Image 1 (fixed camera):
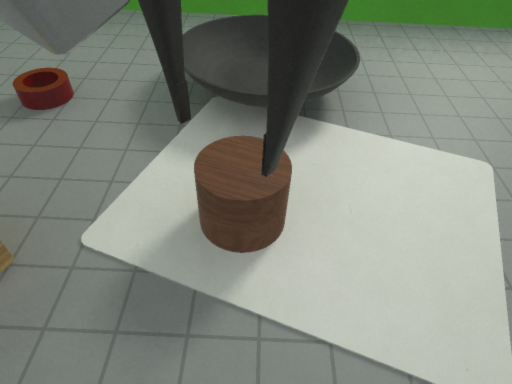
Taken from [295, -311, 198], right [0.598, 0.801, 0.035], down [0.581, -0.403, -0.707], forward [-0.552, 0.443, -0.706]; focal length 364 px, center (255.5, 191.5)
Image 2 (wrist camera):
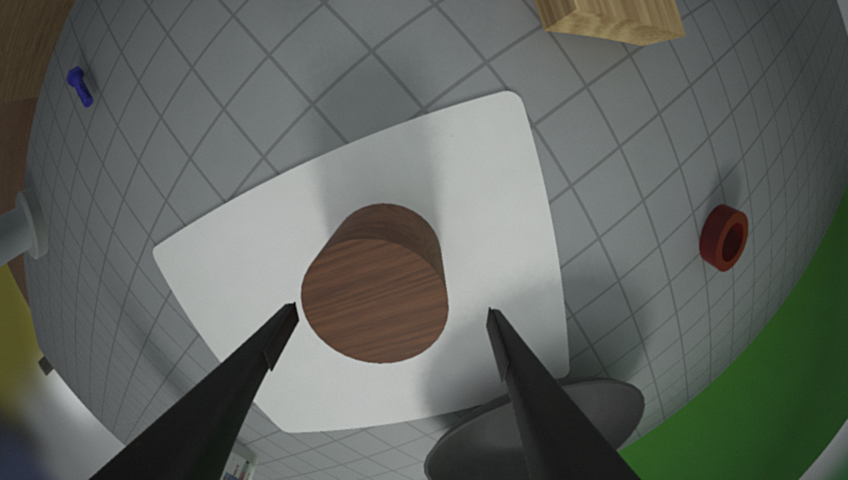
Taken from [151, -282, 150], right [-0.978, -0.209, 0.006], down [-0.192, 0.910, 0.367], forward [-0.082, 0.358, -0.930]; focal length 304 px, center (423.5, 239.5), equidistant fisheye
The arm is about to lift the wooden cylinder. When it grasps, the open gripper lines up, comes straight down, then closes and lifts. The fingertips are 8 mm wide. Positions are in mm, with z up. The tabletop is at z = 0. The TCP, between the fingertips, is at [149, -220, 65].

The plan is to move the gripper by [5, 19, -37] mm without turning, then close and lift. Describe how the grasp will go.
It's held firmly, and lifts cleanly.

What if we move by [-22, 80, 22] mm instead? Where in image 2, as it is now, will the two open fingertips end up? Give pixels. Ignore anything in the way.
[339, 473] and [480, 476]

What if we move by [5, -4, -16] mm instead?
[300, 278] and [470, 282]

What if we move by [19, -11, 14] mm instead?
[230, 292] and [443, 304]
